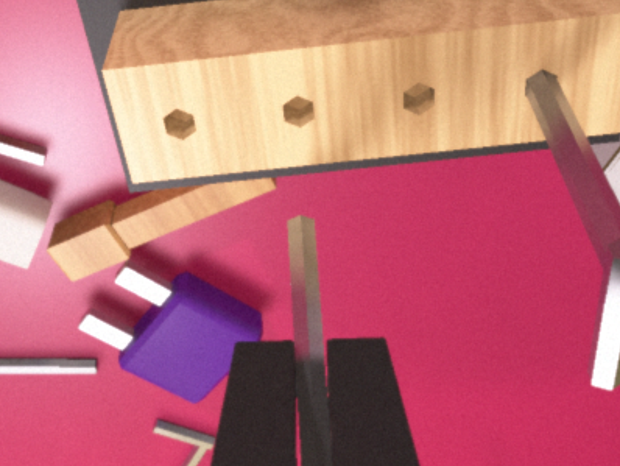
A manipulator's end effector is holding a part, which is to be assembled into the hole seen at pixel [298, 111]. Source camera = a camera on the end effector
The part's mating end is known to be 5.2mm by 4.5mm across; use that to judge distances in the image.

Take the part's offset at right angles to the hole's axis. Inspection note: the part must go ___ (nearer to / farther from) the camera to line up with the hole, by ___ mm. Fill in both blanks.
Nearer to, 16.7 mm

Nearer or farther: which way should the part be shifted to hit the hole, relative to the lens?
Nearer

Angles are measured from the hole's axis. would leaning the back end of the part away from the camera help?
no

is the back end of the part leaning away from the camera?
yes

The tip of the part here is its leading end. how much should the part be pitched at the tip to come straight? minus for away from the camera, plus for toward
-16°
